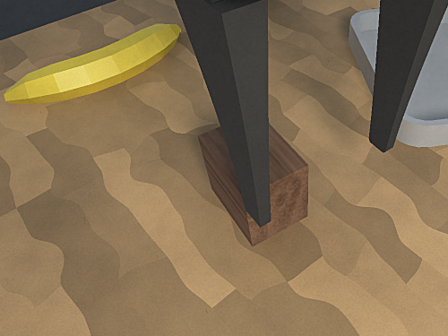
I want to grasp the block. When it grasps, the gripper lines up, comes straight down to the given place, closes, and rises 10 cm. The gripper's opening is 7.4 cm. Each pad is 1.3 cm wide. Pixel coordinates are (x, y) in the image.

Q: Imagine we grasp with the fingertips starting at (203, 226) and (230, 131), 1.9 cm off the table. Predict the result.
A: It slips out as the fingers close.
